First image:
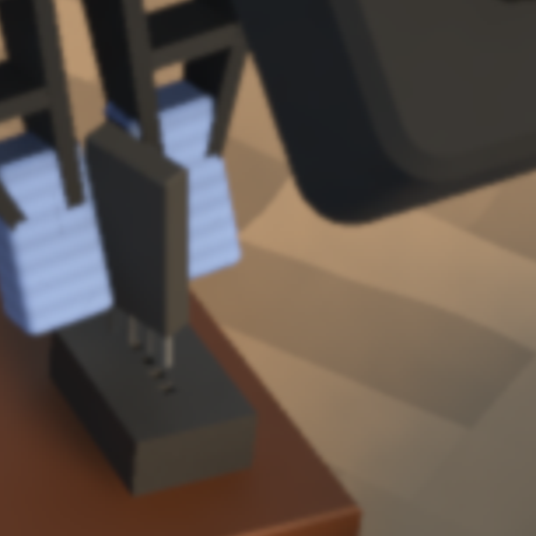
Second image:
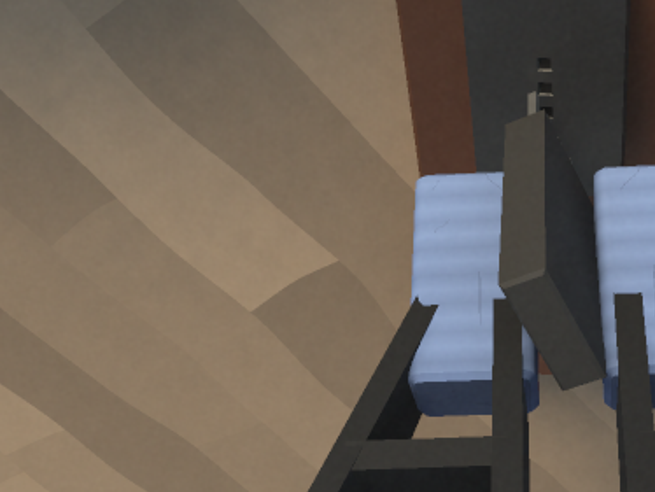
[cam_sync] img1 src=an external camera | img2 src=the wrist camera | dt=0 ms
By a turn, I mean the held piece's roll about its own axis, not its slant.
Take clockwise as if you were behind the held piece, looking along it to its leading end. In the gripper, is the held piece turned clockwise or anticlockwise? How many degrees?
21° anticlockwise
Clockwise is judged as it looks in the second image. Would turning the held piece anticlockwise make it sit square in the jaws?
No
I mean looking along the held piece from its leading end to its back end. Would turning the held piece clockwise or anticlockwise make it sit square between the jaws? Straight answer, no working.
Anticlockwise
